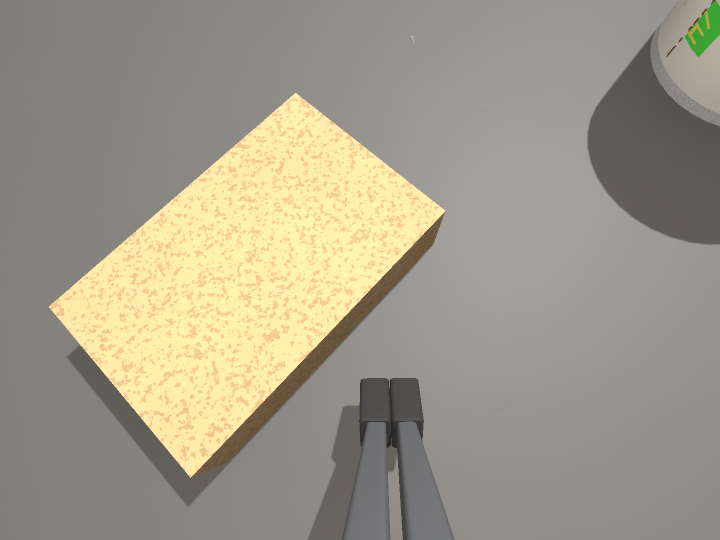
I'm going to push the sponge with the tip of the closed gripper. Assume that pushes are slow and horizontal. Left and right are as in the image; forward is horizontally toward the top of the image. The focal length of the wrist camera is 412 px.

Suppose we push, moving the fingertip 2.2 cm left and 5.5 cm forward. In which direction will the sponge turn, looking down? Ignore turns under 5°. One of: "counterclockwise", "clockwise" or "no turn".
counterclockwise

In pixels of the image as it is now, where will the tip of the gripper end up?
(320, 221)

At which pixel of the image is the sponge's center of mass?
(263, 272)

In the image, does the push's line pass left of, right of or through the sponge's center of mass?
Right of it
